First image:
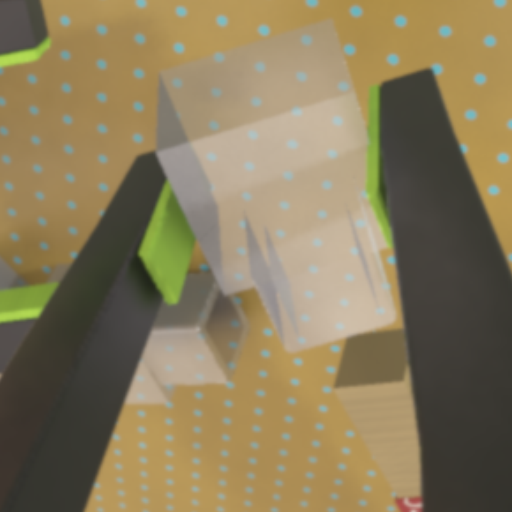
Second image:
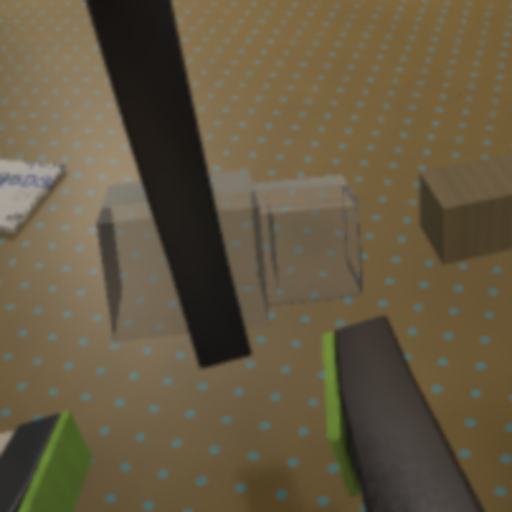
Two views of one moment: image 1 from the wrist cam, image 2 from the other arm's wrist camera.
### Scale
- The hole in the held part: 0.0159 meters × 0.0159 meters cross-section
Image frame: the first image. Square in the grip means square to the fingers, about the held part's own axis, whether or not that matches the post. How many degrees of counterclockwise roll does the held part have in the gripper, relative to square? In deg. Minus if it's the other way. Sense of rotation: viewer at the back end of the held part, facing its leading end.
8
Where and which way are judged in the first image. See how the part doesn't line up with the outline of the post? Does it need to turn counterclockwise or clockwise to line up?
clockwise
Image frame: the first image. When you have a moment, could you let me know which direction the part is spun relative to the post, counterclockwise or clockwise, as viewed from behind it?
Counterclockwise
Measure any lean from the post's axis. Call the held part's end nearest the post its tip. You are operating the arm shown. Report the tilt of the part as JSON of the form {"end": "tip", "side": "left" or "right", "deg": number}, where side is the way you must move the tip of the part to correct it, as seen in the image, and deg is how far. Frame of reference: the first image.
{"end": "tip", "side": "right", "deg": 4}
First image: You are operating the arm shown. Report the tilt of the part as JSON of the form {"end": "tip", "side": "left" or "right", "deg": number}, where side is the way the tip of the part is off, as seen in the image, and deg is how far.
{"end": "tip", "side": "left", "deg": 4}
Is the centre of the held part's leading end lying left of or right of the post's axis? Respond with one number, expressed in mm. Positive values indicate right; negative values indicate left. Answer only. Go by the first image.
-1.9
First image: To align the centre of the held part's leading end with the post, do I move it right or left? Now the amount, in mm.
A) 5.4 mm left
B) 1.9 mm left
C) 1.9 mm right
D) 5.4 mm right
C
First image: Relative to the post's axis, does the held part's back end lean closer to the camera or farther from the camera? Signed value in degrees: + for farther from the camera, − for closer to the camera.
-6
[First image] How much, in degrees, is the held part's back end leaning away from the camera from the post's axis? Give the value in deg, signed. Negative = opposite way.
-6
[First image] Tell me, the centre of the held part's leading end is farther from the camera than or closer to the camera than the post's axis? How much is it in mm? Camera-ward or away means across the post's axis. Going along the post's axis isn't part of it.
closer, 0.5 mm
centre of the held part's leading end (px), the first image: (333, 299)
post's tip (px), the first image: (374, 357)
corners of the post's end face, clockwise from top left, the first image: (347, 335), (414, 326), (403, 381), (333, 388)
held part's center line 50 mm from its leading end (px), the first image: (252, 90)
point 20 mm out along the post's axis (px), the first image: (339, 289)
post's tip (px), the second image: (431, 217)
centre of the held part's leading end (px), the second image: (352, 233)
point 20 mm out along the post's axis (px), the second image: (344, 236)
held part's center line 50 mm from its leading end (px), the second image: (118, 258)
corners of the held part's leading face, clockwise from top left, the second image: (341, 173), (358, 198), (363, 298), (346, 265)
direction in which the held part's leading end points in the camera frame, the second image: [0.99, -0.11, 0.08]
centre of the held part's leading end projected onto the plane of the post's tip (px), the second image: (433, 216)
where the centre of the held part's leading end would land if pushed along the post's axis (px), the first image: (366, 362)
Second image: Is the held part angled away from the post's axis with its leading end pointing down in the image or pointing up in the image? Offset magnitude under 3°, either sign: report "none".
down
